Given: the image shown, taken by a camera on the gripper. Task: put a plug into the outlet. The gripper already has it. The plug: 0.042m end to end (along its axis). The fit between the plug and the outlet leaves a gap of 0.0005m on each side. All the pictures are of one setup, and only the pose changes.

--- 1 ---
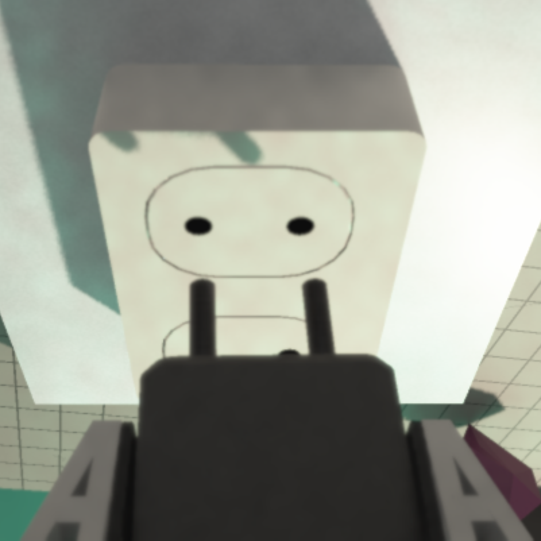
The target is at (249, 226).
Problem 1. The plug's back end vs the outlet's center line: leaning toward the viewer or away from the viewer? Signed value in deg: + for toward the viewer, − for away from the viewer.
-12
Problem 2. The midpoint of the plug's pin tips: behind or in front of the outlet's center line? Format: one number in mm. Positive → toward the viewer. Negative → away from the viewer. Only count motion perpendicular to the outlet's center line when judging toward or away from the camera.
+1.5
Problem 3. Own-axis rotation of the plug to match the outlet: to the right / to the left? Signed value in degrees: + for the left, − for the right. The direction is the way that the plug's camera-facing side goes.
+5
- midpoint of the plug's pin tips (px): (258, 282)
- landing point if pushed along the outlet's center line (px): (257, 220)
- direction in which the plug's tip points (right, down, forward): [-0.05, -0.80, 0.60]

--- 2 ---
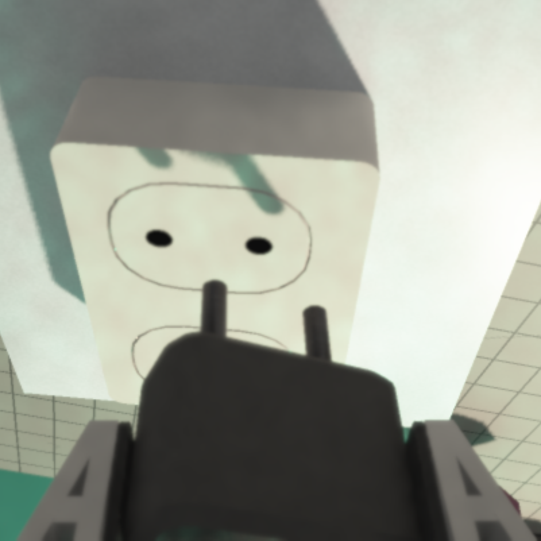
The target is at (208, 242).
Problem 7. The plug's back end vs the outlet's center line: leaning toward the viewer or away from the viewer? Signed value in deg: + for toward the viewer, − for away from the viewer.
+1
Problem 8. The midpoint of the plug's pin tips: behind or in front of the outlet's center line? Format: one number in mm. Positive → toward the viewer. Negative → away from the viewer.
+1.3
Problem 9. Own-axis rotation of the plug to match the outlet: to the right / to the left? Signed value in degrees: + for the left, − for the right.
+22
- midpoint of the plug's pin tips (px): (265, 298)
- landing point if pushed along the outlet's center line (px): (269, 245)
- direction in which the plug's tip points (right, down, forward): [-0.01, -0.65, 0.76]

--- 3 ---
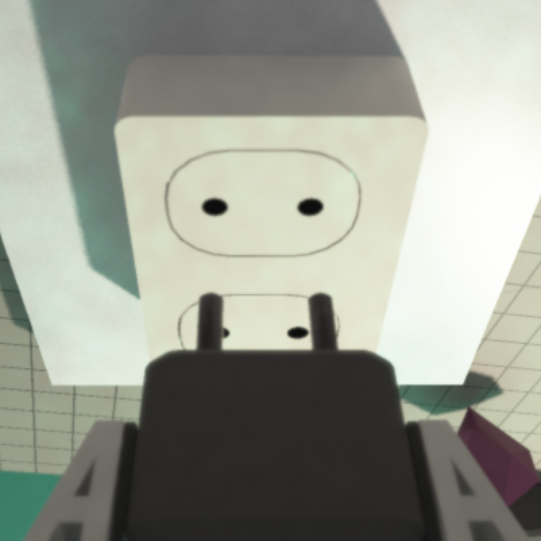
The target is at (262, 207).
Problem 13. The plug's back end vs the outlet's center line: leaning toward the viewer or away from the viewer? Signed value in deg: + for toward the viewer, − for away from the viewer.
0
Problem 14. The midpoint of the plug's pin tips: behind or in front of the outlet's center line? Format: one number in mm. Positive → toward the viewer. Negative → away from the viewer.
0.0
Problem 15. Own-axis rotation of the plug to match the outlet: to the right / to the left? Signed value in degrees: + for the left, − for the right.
0
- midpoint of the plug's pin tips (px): (265, 298)
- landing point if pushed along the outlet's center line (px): (262, 207)
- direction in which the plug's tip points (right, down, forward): [-0.01, -0.65, 0.76]

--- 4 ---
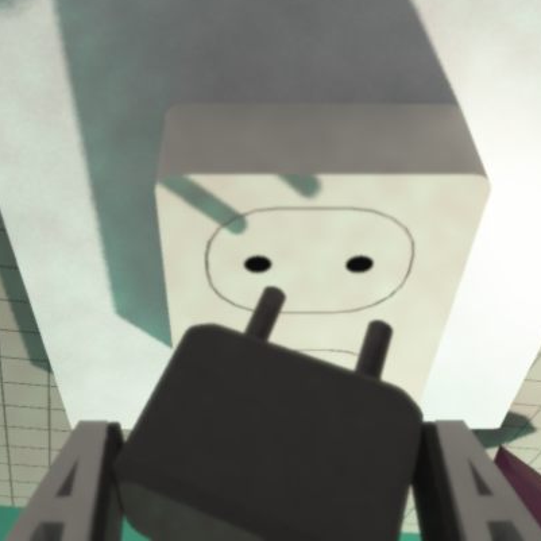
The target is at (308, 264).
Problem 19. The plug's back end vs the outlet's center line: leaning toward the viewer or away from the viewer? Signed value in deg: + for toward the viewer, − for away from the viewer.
+4
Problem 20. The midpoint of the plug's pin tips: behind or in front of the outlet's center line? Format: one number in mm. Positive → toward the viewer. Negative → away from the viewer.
+0.9
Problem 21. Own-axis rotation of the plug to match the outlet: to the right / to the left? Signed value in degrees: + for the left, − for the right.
0
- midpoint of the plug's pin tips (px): (327, 308)
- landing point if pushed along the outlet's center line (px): (321, 260)
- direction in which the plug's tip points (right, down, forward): [0.37, -0.59, 0.72]

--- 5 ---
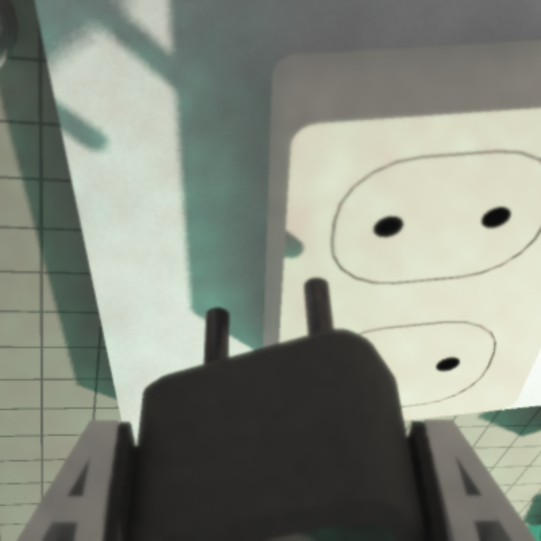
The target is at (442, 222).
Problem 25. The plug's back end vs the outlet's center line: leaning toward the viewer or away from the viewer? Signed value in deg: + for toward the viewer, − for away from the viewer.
0
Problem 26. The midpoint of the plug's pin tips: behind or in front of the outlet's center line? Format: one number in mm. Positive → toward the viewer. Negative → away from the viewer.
-3.1
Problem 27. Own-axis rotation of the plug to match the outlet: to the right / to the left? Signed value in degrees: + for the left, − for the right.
-27
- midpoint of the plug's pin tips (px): (265, 298)
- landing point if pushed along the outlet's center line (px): (263, 286)
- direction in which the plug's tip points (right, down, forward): [-0.01, -0.65, 0.76]

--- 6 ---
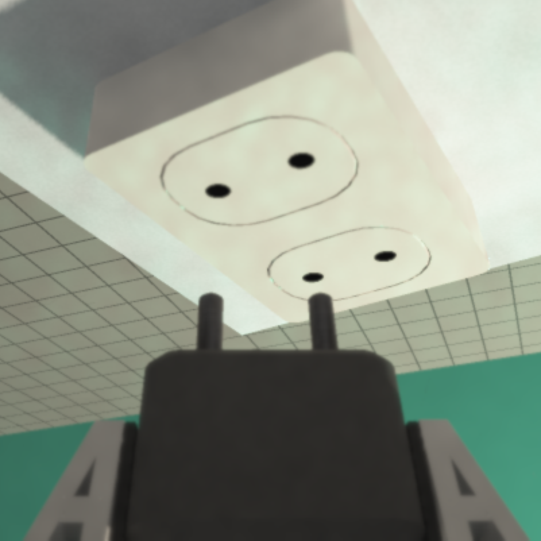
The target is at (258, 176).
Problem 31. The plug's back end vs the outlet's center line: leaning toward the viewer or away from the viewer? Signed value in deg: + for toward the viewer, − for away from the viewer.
+10
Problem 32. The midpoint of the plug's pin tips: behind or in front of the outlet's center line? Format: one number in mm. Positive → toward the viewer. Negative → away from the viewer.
-0.4
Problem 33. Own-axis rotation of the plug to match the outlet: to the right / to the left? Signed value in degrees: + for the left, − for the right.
+31
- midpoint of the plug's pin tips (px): (265, 298)
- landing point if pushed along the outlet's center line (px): (259, 177)
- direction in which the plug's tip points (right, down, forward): [-0.01, -0.65, 0.76]

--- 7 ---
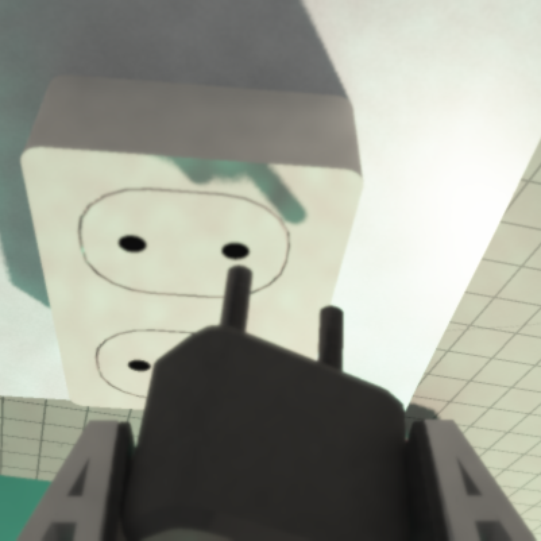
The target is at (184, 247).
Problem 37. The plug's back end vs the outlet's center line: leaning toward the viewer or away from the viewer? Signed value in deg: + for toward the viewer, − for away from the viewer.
-4
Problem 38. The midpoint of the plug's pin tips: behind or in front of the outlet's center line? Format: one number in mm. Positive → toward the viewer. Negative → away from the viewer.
+1.9
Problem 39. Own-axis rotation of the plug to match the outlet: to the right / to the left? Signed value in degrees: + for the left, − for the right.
+28
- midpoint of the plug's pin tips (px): (287, 290)
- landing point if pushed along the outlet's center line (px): (286, 245)
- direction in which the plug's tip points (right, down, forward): [0.11, -0.72, 0.68]
